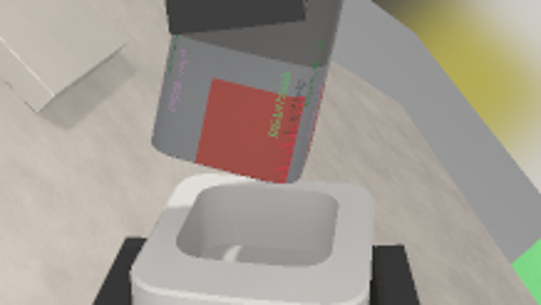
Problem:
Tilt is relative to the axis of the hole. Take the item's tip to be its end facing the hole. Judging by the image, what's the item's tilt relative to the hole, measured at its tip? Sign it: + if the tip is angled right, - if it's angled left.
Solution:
-12°
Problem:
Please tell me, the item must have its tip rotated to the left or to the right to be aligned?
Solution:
To the right.
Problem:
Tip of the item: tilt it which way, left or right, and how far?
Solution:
12° to the right
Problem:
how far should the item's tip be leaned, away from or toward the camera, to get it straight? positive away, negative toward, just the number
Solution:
+6°
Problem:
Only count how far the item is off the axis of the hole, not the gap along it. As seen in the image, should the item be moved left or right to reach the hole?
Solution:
Right
